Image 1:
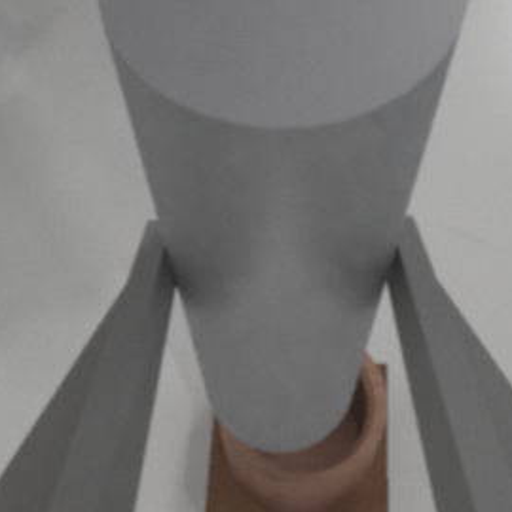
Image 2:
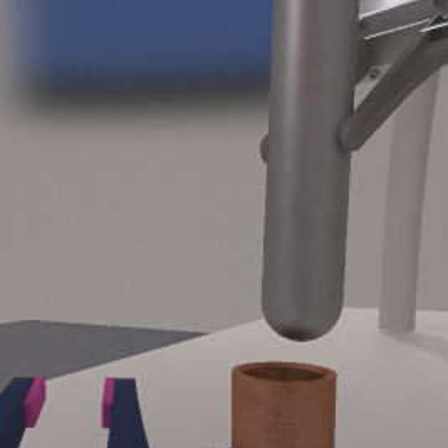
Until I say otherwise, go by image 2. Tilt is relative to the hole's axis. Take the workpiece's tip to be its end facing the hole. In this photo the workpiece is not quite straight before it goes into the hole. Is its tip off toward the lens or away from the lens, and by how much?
Toward the lens, 3°
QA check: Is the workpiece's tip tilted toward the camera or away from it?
The tip is tilted 3° toward the camera.
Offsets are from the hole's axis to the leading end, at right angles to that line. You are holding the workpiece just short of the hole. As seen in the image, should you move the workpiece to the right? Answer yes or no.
No
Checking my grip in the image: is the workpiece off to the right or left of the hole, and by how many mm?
Right, 6.0 mm
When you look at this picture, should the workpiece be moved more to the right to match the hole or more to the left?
left
